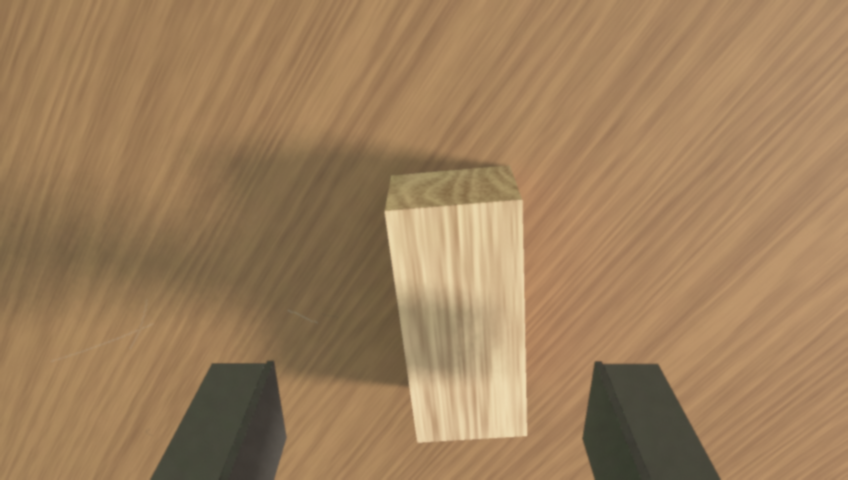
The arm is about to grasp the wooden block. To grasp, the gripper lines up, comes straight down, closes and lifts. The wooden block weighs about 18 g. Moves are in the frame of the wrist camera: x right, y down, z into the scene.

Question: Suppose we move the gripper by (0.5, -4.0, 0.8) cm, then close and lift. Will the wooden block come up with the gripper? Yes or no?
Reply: Yes
